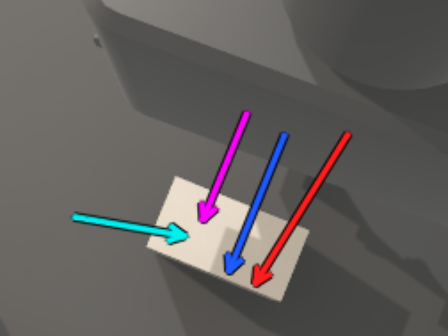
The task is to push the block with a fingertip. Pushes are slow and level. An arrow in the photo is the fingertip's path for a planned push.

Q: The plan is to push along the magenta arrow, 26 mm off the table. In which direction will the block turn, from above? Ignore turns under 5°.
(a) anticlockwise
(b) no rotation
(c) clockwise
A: a
